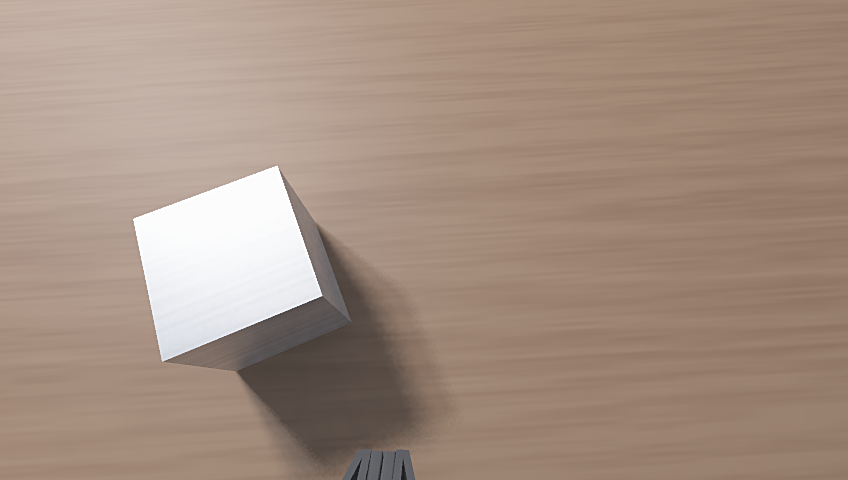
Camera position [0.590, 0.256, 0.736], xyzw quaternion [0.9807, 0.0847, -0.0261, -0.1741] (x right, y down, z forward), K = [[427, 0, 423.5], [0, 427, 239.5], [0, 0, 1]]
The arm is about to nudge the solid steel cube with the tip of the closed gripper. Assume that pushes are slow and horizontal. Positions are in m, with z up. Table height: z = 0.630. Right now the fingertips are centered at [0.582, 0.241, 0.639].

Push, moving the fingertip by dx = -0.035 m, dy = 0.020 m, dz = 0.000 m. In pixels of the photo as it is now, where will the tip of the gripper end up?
[251, 335]

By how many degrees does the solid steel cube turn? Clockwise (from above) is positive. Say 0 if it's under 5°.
21

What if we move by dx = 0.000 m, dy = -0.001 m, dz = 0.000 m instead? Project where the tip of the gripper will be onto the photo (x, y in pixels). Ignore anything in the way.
[383, 473]
